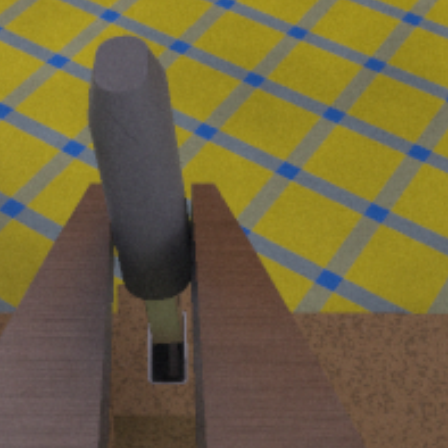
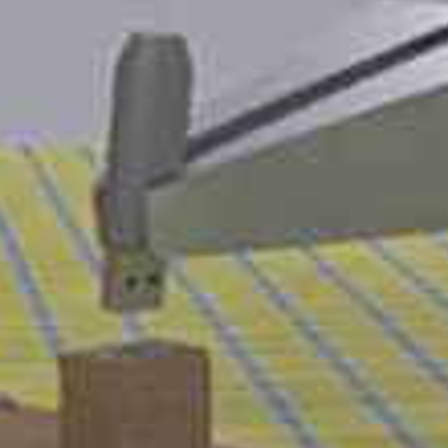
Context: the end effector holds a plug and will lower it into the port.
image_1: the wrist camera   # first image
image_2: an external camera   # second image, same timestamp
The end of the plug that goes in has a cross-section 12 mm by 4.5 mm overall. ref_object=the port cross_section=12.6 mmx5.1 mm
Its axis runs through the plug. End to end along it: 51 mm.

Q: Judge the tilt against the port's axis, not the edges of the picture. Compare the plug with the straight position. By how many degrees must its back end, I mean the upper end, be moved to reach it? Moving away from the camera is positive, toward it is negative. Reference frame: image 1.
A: +3°
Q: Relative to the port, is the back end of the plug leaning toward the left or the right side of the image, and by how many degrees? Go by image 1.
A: Toward the left side, 7 degrees
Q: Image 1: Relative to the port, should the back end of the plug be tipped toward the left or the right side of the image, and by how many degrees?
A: Toward the right side, 7 degrees
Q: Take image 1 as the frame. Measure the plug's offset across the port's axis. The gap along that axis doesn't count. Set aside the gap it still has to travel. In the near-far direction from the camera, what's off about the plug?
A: It's too far from the camera.
